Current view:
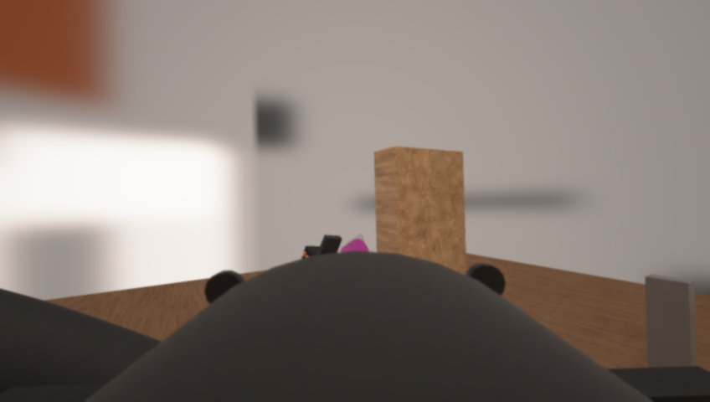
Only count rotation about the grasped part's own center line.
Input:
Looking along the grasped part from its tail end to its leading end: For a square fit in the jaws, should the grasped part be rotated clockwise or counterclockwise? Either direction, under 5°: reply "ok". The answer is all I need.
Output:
Clockwise
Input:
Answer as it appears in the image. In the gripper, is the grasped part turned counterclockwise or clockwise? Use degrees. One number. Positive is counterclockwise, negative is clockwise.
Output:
+32
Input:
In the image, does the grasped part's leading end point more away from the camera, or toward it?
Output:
Away
